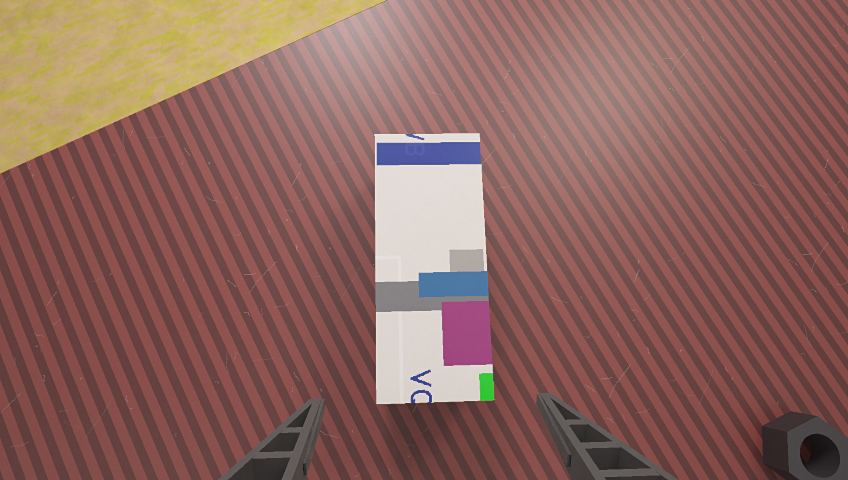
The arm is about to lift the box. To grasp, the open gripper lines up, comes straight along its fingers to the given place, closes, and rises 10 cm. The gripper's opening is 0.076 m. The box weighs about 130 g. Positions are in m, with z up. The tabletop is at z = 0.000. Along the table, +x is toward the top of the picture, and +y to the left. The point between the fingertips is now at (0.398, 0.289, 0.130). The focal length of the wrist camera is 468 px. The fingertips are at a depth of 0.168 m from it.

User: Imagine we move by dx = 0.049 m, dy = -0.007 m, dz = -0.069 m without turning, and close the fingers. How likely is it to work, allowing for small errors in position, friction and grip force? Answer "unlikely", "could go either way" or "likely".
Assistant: could go either way

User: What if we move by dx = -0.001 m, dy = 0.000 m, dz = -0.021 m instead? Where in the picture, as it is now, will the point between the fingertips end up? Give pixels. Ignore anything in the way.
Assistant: (428, 396)

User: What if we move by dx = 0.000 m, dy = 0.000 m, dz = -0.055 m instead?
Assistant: (424, 387)

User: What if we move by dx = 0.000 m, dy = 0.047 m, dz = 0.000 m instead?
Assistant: (299, 402)

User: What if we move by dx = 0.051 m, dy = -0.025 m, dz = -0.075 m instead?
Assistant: (468, 283)

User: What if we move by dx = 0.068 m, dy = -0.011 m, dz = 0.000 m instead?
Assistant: (459, 218)

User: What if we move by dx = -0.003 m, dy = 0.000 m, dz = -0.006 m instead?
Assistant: (430, 407)

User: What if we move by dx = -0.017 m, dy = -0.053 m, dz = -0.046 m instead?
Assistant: (543, 426)
